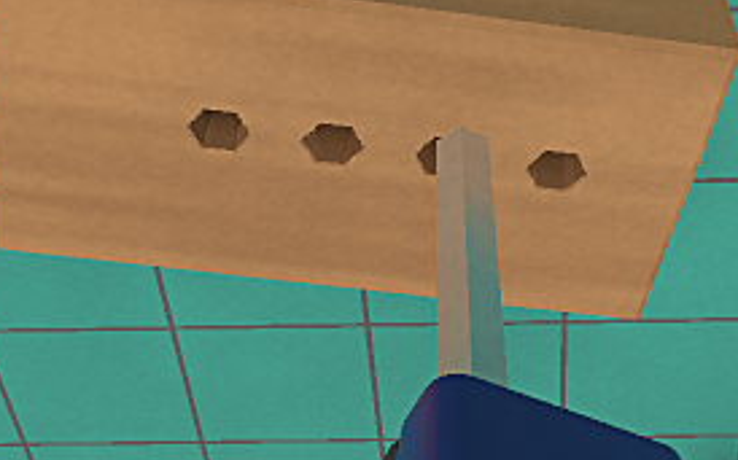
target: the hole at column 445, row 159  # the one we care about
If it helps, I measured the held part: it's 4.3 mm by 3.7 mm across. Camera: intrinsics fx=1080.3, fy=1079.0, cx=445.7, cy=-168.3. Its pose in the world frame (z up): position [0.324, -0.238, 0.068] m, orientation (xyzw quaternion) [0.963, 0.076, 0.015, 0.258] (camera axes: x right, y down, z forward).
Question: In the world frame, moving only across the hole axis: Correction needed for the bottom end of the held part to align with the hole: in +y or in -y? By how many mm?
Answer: 5.0 mm -y
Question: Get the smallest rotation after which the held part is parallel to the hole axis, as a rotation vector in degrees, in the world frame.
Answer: [8, 0, 0]
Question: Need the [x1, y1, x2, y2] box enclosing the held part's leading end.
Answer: [436, 126, 489, 172]
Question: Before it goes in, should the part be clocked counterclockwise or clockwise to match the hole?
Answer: counterclockwise
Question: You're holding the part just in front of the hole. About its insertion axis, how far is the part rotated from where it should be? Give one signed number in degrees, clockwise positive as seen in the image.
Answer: +17°
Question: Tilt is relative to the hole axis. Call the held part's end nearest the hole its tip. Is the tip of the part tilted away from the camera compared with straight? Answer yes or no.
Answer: yes
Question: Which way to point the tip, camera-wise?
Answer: Toward the camera.
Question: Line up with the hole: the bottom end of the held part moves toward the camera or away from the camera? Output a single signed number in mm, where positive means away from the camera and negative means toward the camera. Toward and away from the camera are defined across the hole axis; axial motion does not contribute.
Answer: 4.8
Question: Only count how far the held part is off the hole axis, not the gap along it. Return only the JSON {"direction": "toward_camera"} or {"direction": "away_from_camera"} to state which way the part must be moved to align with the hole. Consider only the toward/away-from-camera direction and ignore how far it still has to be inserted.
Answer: {"direction": "away_from_camera"}
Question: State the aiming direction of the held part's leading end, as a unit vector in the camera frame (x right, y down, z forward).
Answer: [-0.01, -0.37, 0.93]
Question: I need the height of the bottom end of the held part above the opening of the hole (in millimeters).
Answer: 3.6
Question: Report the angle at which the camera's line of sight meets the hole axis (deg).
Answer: 47
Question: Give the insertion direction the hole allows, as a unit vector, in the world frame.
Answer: [0.00, 0.00, -1.00]
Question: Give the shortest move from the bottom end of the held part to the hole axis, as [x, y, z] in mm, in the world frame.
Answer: [-0.5, -5.0, 0.0]
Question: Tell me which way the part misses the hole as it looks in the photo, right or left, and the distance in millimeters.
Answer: Right, 1.3 millimeters
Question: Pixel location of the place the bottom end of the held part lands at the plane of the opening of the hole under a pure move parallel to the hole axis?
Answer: [462, 112]
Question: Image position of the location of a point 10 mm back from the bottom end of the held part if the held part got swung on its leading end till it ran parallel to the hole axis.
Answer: [463, 270]
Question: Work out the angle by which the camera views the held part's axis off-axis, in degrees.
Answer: 38
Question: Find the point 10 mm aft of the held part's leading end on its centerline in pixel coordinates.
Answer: [467, 253]
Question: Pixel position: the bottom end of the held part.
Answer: [462, 149]
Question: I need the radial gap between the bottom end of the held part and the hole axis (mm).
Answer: 5.0
